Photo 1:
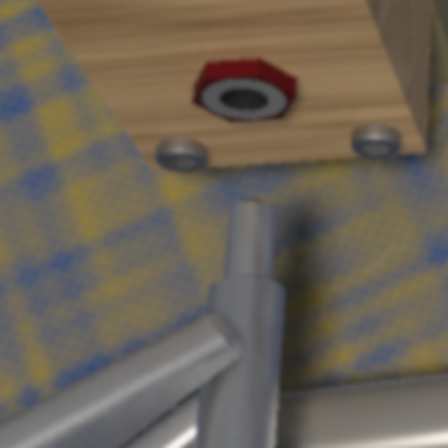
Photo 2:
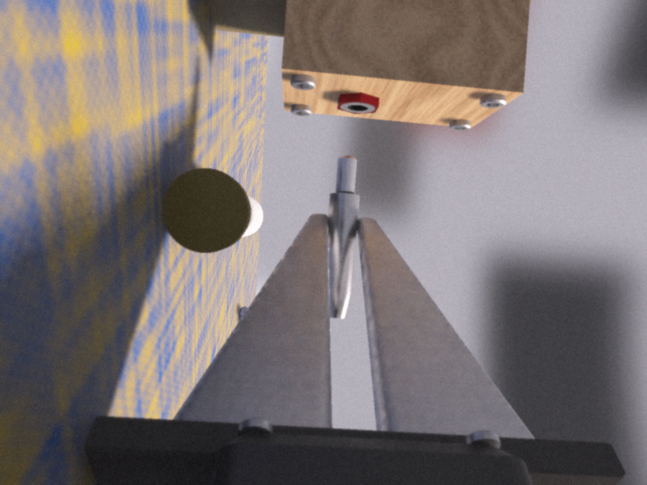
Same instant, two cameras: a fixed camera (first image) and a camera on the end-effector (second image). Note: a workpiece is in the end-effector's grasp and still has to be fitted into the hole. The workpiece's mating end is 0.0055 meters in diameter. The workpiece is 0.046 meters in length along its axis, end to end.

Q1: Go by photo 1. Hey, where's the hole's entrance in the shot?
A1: (244, 99)

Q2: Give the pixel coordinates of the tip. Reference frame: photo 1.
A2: (254, 205)

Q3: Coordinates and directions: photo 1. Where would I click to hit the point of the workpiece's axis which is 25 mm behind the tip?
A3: (237, 406)

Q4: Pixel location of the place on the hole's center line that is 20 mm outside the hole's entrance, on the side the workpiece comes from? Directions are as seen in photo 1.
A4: (231, 249)

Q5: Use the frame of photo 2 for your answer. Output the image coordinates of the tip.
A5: (347, 156)

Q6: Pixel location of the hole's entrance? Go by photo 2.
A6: (357, 107)

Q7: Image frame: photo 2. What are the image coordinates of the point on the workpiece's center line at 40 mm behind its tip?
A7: (336, 295)

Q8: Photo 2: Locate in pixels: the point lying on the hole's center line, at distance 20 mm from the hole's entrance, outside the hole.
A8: (352, 178)

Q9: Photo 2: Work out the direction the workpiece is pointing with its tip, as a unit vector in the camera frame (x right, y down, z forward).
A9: [0.08, -1.00, 0.01]

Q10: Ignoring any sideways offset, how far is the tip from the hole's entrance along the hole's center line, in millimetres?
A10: 13.8 mm

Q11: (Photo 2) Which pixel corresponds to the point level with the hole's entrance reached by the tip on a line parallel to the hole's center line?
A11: (351, 109)

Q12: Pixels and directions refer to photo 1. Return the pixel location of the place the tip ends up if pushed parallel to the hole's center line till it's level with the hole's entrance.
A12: (262, 104)

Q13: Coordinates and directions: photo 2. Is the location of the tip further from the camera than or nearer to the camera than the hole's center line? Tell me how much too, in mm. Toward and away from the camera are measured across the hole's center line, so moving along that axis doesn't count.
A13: further, 1.6 mm

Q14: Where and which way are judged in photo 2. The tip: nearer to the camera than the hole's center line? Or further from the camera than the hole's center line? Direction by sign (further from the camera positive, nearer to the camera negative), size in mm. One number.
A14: +1.6

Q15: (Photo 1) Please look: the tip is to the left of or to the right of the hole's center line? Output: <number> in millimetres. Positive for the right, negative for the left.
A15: +2.2

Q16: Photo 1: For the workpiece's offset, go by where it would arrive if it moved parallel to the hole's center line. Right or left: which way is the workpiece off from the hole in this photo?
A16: It's off to the right.
